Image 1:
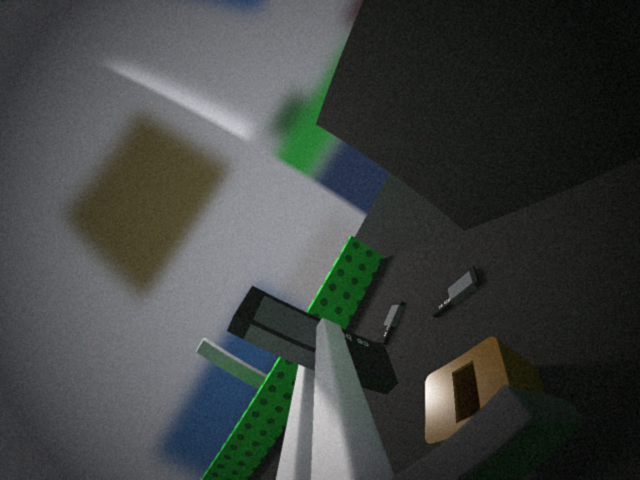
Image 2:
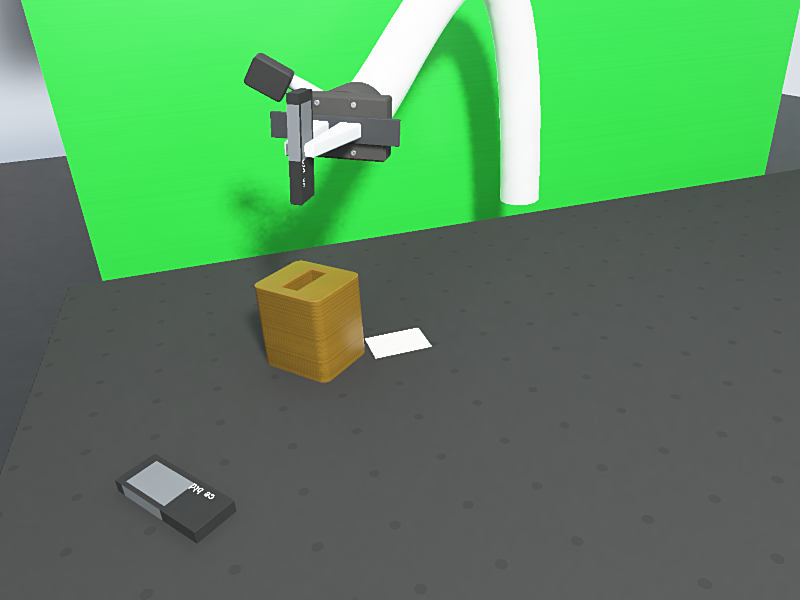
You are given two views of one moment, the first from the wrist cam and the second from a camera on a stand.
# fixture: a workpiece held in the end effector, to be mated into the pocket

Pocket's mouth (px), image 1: [465, 391]
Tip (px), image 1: [386, 369]
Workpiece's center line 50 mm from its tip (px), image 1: [303, 336]
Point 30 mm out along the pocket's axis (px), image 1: [438, 379]
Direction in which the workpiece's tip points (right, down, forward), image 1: [0.88, 0.46, 0.11]
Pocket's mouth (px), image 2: [304, 278]
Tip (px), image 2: [302, 199]
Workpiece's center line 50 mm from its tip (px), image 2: [300, 136]
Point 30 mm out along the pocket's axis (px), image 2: [300, 246]
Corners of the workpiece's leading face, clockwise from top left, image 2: [290, 204], [303, 193], [314, 194], [302, 205]
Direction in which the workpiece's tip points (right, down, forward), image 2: [-0.03, 0.90, 0.42]
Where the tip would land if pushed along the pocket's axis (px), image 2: [312, 277]
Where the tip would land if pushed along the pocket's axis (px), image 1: [460, 400]

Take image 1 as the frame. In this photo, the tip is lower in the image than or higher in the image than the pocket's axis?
Lower

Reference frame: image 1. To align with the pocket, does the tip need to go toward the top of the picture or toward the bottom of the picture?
Up

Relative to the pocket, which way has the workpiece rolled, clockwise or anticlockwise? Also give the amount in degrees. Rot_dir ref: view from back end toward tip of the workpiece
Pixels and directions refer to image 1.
Anticlockwise, 21°

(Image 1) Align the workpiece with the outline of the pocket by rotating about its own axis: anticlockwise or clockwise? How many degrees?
Clockwise, 21°

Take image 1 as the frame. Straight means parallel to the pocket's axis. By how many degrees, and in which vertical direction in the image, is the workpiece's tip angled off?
5° up

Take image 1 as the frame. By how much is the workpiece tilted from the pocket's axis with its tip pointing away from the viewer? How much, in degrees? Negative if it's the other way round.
0

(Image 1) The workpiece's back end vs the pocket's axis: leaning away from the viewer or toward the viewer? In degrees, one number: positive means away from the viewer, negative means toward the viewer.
0
